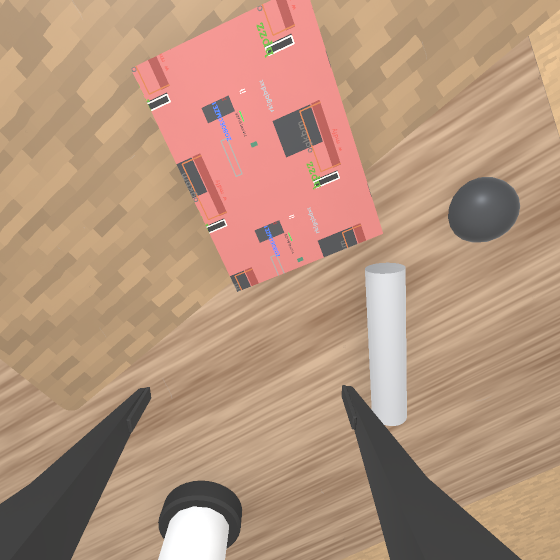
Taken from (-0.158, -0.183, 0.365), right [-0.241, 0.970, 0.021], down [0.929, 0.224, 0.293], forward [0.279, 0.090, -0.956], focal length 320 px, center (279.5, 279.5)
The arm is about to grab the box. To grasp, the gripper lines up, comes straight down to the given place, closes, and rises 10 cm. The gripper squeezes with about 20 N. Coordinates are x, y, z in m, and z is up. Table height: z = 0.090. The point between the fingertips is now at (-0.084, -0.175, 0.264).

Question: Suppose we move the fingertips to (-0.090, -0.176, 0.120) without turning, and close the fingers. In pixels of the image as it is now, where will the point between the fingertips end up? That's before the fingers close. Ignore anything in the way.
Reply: (261, 271)

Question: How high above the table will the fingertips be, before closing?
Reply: 0.030 m

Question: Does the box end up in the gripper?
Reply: No.

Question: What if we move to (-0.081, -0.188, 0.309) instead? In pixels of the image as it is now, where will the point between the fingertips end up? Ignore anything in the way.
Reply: (174, 512)

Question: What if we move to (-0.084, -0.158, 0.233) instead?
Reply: (288, 356)

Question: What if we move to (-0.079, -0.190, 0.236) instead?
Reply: (215, 355)
